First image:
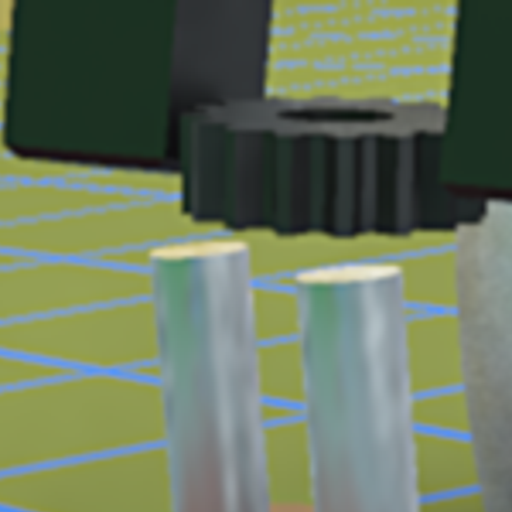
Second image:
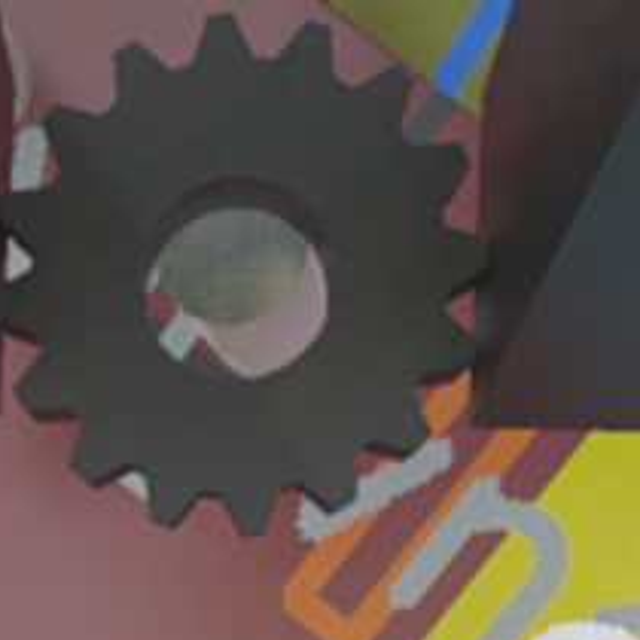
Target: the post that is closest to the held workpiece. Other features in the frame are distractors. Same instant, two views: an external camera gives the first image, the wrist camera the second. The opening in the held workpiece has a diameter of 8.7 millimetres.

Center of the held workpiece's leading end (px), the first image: [334, 213]
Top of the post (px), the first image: [348, 273]
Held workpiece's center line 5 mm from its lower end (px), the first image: [335, 144]
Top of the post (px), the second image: [230, 245]
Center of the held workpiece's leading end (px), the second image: [236, 303]
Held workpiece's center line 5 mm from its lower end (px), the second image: [237, 286]
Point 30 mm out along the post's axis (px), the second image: [146, 90]
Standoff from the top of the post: 4.9 mm
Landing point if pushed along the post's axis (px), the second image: [245, 317]
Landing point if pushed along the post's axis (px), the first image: [339, 280]
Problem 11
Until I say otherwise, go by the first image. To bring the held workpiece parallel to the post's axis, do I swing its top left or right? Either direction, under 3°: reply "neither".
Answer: Left
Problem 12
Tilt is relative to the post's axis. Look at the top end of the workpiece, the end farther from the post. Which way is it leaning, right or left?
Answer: Right
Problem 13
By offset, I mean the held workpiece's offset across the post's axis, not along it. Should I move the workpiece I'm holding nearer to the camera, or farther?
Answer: I should move it farther.
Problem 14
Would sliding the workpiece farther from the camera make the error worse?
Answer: No
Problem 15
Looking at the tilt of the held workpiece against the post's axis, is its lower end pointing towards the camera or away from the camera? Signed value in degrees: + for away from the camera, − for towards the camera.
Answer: 2
